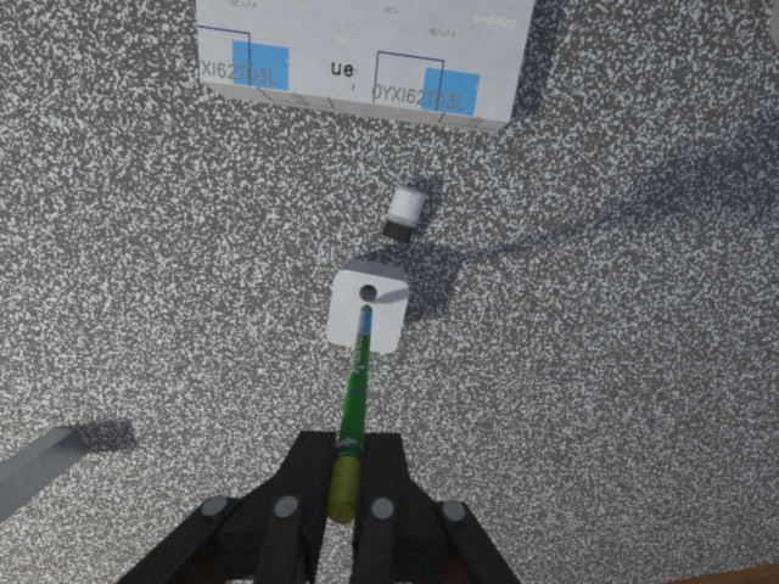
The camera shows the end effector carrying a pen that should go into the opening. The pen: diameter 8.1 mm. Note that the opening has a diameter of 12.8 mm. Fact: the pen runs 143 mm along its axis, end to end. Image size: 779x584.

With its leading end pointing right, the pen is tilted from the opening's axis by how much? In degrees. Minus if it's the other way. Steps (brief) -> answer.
Leading end at (367, 304)
50 mm back along its center line: (363, 337)
If it were straight, that would be at (360, 333)
The difference has a component of 3.6 px right
At about 1.85 px/mm, that's 3.6 / 1.85 = 1.9 mm
Its back end leans asin(1.9 / 50) = 2° that way, so its leading end points left
Final answer: -2

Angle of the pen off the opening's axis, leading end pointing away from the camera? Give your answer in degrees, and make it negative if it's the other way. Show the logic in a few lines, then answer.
Leading end at (367, 304)
50 mm back along its center line: (363, 337)
If it were straight, that would be at (360, 333)
The difference has a component of 3.2 px farther from the camera
At about 1.69 px/mm, that's 3.2 / 1.69 = 1.9 mm
Its back end leans asin(1.9 / 50) = 2° that way, so its leading end points closer to the camera
Final answer: -2

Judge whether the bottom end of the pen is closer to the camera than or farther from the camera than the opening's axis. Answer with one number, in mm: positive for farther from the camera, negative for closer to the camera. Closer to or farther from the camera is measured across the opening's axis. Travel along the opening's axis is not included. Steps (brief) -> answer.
Leading end at (367, 304), opening at (368, 293)
Gap along the axis ≈ 1.4 mm
Pushed straight in, it lands at (367, 303)
Its miss has a component of 10.1 px farther from the camera
Scale that way ≈ 1.35 px/mm
Offset = 10.1 / 1.35 = 7.5 mm
Final answer: 7.5
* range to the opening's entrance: 20.7 cm
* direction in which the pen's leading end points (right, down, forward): [-0.03, -0.32, 0.95]
